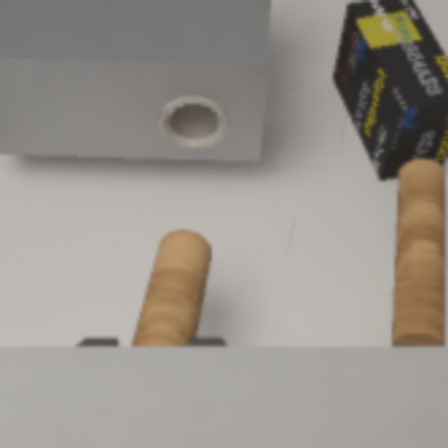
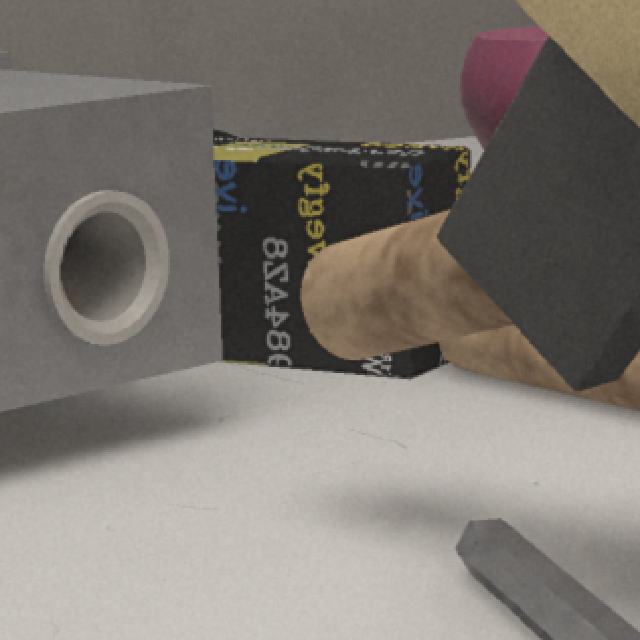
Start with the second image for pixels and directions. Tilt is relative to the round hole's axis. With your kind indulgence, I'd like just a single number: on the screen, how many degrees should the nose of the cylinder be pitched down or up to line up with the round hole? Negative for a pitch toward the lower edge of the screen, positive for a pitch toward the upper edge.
+14.0°

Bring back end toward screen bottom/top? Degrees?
Toward screen bottom, 14.0°

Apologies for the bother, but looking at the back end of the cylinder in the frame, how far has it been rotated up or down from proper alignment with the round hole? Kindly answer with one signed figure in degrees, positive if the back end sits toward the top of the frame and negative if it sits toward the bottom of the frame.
+14.0°

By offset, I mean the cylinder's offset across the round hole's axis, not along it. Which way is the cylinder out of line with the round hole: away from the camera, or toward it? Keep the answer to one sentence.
It is out of line toward the camera.

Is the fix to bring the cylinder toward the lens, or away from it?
Away from the lens, 0.7 mm.

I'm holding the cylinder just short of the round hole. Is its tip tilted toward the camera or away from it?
Away from the camera.

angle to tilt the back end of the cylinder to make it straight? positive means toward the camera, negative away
-10.2°
